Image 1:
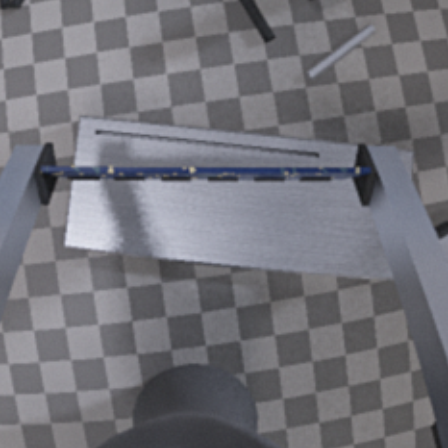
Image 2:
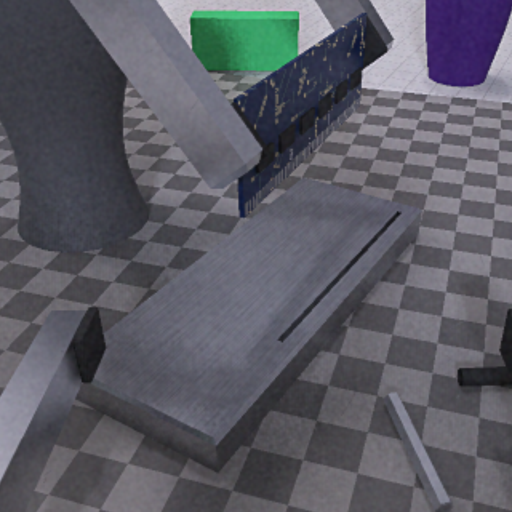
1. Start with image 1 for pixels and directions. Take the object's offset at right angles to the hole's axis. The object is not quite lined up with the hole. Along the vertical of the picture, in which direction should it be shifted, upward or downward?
Upward

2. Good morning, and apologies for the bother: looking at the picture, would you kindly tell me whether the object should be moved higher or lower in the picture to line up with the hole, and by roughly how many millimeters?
Higher, by 16.0 mm

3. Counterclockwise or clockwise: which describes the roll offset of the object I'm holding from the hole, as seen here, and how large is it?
Counterclockwise, 5.8°.

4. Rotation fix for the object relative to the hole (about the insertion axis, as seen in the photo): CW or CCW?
CW
